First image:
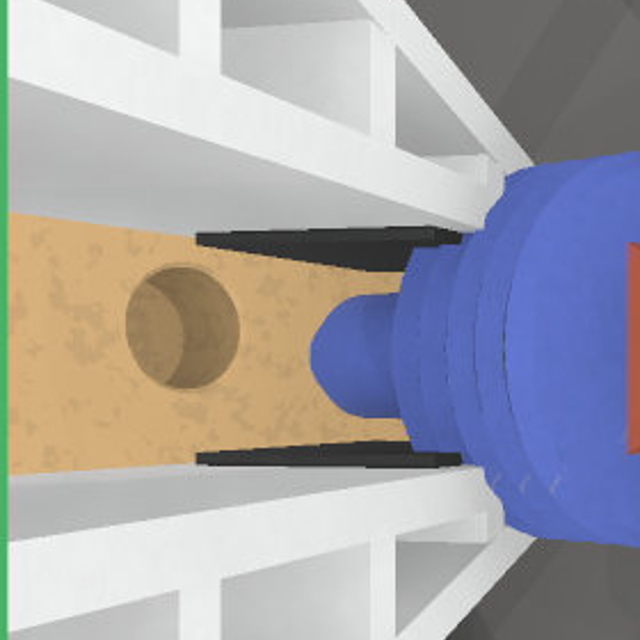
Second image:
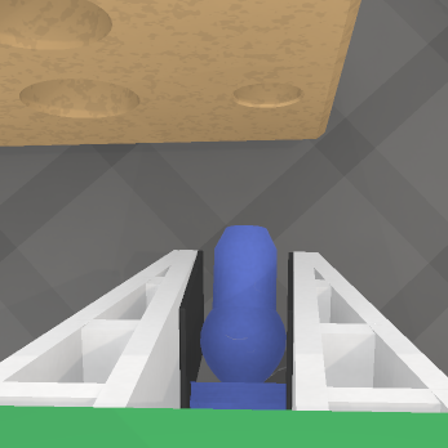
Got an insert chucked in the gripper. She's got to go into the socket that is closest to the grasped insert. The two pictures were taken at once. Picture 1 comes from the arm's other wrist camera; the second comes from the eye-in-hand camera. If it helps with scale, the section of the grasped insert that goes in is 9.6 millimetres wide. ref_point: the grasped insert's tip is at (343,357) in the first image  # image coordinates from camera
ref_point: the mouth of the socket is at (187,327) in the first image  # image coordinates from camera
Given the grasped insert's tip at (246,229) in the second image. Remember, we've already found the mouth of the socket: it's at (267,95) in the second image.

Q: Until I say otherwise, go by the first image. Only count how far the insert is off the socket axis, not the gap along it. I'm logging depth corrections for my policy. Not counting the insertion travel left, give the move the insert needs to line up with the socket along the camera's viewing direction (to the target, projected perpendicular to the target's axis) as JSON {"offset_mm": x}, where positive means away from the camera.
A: {"offset_mm": -1}
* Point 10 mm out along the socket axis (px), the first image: (249,317)
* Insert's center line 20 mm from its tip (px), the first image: (508,353)
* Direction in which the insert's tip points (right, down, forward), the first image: [-0.74, 0.00, 0.68]
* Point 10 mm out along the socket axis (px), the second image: (269,156)
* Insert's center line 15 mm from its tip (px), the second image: (243,326)
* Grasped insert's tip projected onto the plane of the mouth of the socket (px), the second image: (242,100)
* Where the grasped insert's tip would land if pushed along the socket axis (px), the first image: (205,373)
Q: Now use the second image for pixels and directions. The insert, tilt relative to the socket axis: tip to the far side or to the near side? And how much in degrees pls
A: 0°
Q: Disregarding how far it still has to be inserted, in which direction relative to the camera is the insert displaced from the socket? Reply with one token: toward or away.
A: away
